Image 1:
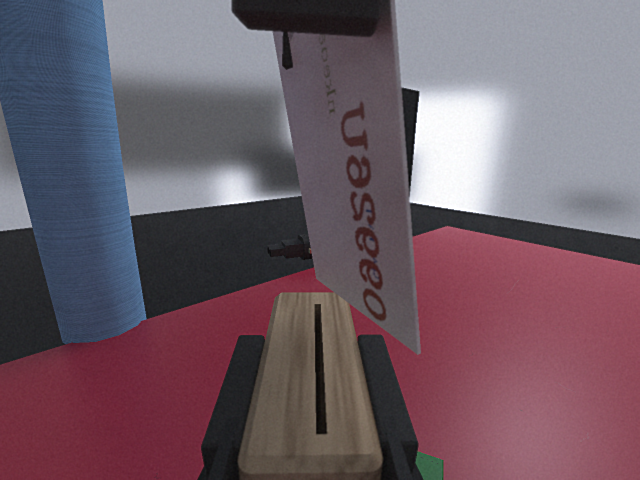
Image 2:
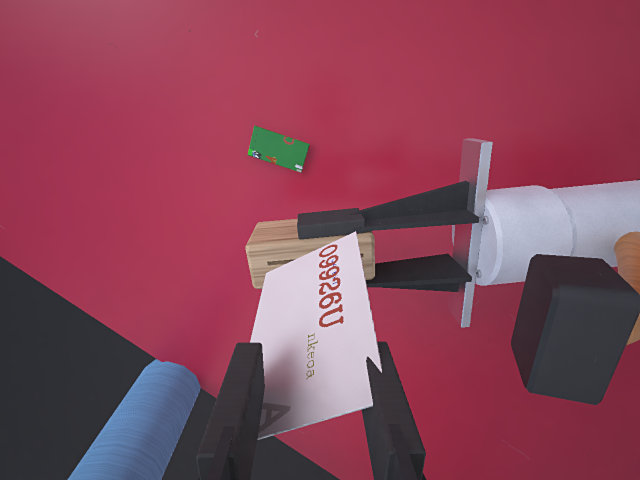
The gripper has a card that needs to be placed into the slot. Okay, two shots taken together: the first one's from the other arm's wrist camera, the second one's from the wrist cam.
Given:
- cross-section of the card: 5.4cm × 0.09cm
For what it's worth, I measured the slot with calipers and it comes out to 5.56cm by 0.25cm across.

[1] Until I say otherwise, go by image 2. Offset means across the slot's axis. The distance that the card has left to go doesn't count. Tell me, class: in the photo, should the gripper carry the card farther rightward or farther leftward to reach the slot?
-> It should carry it farther rightward.
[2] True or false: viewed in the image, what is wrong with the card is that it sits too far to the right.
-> False
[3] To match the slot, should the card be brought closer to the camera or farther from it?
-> Farther
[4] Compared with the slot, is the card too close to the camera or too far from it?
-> Too close
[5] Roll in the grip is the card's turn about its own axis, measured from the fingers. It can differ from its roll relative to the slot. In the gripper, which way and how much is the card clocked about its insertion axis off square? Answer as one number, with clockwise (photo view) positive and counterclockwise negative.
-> -30°
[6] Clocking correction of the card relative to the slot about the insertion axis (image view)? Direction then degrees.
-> CW 24 deg
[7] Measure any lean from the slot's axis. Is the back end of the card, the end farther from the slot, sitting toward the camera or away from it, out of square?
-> Away from it
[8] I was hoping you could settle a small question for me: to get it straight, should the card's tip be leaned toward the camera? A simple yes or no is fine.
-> No
